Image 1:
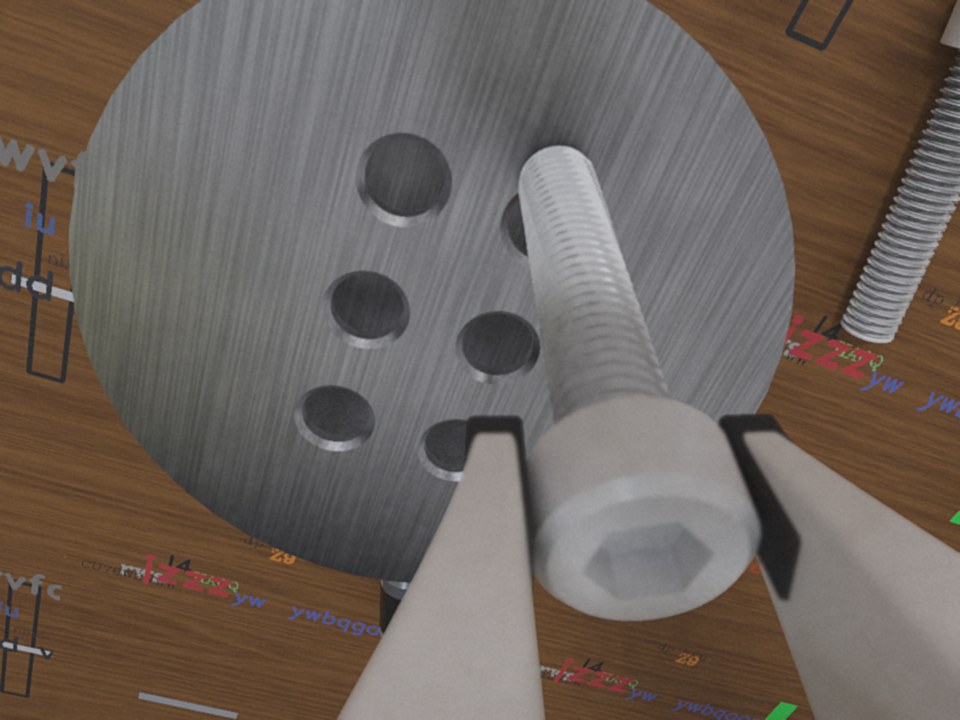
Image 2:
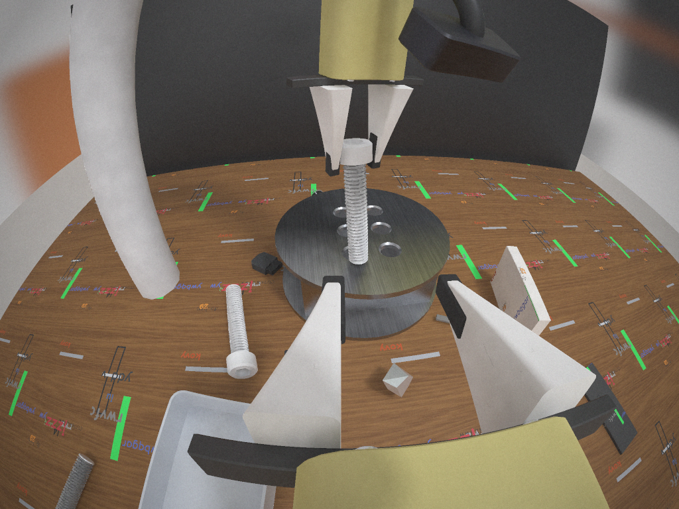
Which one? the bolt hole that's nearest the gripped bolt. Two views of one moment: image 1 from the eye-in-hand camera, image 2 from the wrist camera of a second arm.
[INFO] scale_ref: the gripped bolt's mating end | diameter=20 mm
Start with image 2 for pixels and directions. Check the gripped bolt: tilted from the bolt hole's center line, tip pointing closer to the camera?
Yes
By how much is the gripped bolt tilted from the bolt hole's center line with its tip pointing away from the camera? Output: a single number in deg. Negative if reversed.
-5.9
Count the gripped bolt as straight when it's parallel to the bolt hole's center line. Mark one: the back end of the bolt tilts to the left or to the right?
left
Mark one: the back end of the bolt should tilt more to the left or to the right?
right
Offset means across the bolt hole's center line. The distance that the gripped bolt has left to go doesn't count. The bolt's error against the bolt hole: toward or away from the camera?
Toward
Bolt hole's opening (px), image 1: (546, 227)
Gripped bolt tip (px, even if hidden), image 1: (556, 181)
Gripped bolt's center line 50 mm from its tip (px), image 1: (581, 287)
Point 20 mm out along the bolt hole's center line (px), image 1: (553, 257)
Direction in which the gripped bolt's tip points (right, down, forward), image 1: [-0.02, -0.62, 0.78]
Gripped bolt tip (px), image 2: (358, 259)
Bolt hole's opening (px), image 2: (353, 252)
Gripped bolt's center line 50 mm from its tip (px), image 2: (356, 214)
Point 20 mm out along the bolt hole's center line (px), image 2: (354, 237)
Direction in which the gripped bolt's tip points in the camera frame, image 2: [0.07, 0.82, 0.56]
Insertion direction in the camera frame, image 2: [0.00, 0.76, 0.65]
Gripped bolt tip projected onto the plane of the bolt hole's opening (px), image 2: (358, 260)
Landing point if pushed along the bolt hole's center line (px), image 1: (555, 178)
